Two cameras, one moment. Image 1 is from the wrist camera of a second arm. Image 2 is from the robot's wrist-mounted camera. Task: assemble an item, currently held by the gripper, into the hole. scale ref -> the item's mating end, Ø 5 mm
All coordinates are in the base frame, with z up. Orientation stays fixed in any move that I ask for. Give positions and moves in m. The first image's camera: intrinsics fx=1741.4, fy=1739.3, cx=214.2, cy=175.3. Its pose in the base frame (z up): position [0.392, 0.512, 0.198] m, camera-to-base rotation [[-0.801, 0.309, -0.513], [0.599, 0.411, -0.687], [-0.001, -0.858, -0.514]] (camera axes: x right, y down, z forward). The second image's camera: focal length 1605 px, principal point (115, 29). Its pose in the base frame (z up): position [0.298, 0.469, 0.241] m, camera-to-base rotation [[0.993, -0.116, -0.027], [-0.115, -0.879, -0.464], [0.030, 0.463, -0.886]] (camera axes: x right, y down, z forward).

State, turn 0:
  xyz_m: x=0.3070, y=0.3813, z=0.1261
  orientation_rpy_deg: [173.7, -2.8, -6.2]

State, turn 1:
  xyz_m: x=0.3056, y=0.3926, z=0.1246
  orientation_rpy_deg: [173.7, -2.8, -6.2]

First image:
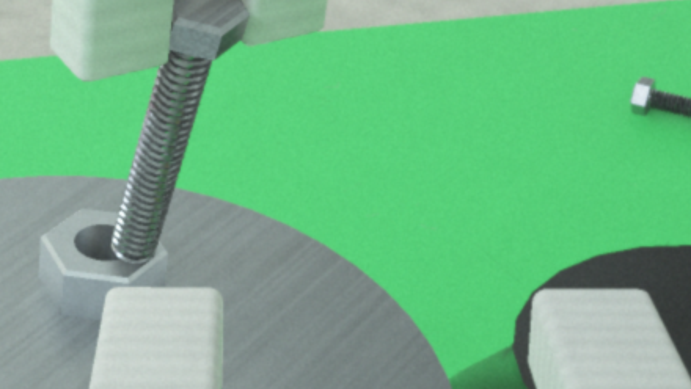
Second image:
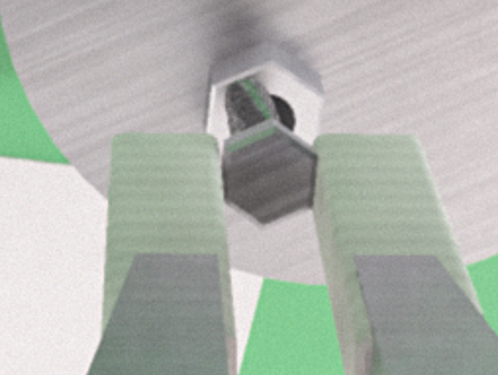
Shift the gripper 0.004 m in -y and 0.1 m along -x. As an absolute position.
x=0.2056, y=0.3886, z=0.1246
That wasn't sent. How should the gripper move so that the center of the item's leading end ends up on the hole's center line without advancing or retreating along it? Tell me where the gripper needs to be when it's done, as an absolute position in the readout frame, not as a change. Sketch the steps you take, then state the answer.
Now at x=0.3056, y=0.3926, z=0.1246
Move by x=0.0017, y=-0.0029, z=0.0004
x: 0.3056 + 0.0017 = 0.3073
y: 0.3926 - 0.0029 = 0.3897
z: 0.1246 + 0.0004 = 0.1250
Answer: x=0.3073, y=0.3897, z=0.1250
